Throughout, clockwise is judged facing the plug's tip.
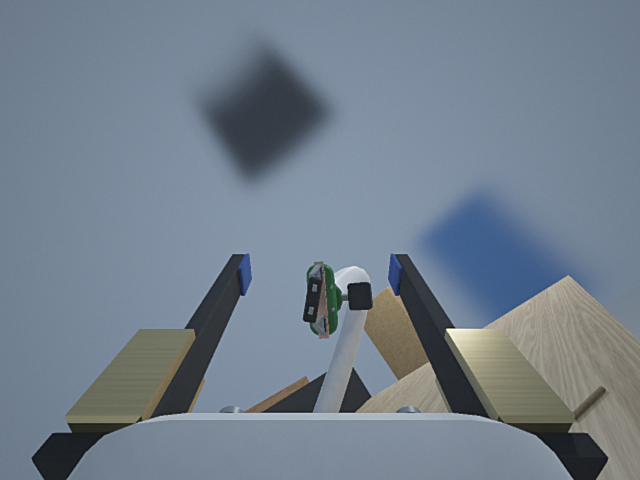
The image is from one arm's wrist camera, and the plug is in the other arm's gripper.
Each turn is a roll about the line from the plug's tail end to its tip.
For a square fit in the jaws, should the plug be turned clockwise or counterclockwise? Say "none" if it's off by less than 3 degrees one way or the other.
Counterclockwise

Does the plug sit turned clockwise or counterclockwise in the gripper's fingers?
Clockwise
